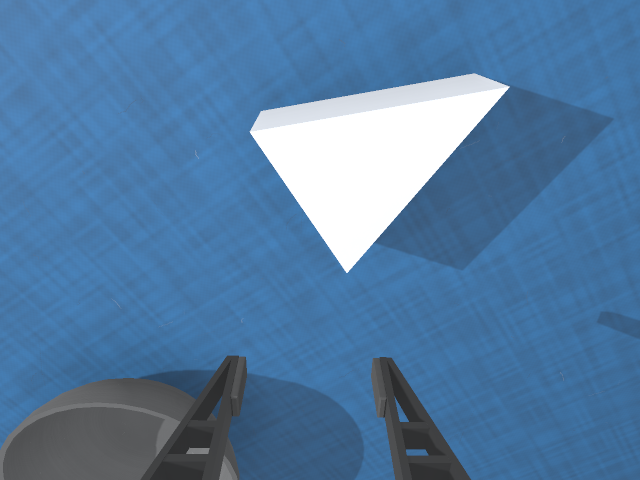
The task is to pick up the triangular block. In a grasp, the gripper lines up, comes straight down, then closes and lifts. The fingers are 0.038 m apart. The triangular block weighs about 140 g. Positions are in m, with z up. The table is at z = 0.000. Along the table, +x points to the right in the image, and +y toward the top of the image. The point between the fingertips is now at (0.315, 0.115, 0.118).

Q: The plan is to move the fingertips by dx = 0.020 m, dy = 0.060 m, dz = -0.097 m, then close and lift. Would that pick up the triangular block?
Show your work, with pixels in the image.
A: Open fingertips: (312, 103) and (399, 105)
Their height above the table: 0.020 m
Way in: a finger hits the triangular block at (414, 107).
Answer: No

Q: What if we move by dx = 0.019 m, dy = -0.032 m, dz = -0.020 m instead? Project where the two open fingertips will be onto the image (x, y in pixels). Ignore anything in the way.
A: (310, 395) and (411, 396)

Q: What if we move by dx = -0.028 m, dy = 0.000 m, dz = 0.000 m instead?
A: (155, 366) and (281, 367)

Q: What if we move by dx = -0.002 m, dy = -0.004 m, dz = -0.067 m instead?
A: (264, 267) and (350, 268)

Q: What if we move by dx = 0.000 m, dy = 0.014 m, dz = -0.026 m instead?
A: (254, 281) and (365, 283)
